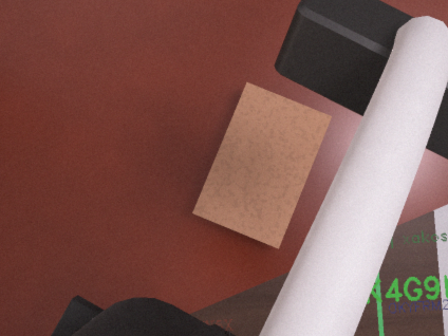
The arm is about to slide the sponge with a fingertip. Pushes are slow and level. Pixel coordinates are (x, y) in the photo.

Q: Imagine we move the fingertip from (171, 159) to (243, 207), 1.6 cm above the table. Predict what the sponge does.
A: It slides, and turns counterclockwise by about 35° (seen from above).
